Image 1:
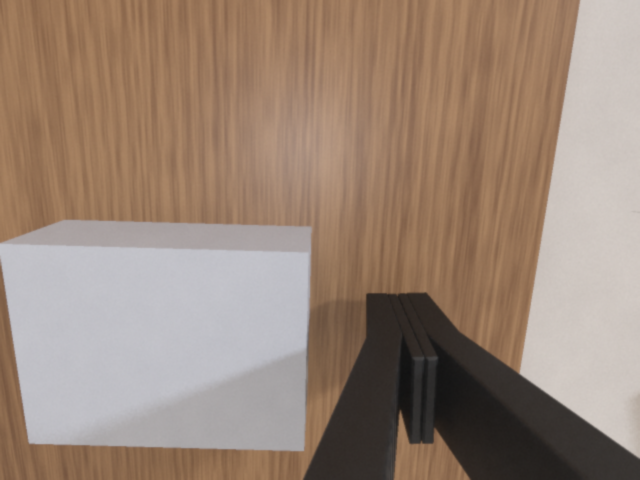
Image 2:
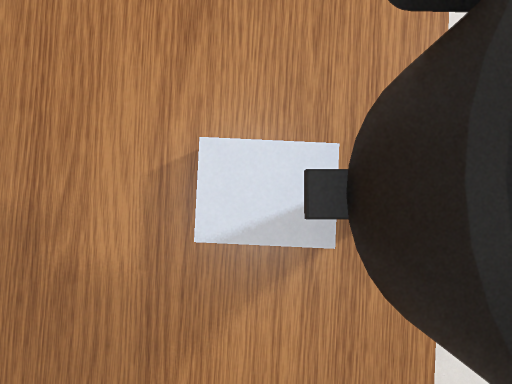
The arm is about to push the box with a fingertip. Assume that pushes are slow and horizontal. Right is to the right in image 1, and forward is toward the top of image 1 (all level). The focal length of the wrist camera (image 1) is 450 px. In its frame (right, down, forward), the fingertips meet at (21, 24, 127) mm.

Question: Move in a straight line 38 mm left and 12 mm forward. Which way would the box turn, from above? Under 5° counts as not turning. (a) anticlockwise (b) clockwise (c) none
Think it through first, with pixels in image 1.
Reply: The push goes from (395, 326) to (260, 285).
In image 1, it goes mostly left.
The center of mass is at (177, 329). Projected to the push's height, it's at (183, 320).
The push's line passes above the center of mass.
Pushing left, above the center of mass, turns it counterclockwise.
Answer: a

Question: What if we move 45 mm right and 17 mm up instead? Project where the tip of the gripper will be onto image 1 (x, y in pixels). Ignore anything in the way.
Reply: (591, 356)

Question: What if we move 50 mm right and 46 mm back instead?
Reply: (552, 467)
